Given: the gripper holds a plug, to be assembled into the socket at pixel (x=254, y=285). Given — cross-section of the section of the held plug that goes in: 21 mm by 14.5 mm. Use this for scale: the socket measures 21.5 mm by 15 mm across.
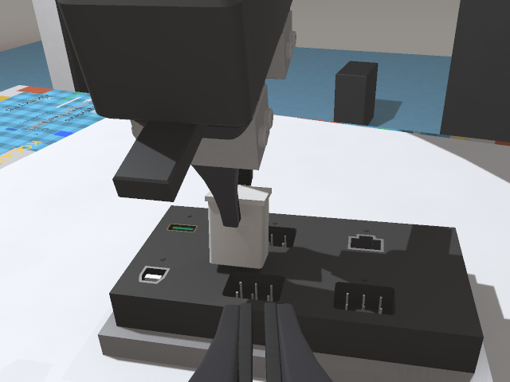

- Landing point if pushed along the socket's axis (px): [239, 263]
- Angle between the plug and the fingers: 25°
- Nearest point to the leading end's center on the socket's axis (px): [253, 280]

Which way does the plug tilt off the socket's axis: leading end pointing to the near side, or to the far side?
Near side
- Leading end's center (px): [239, 258]
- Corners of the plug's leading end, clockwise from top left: [219, 248], [268, 252], [261, 269], [208, 263]
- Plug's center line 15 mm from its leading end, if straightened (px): [237, 226]

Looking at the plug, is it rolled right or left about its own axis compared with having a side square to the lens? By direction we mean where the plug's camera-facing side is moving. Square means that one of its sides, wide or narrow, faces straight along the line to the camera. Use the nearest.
Left
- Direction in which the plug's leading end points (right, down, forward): [-0.01, 0.94, 0.33]

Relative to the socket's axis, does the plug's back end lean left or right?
Right

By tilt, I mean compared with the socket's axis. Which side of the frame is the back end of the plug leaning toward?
Right

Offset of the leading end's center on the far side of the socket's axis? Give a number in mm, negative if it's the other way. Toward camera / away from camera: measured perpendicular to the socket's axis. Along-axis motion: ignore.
+14.5

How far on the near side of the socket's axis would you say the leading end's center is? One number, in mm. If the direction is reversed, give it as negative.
-14.5
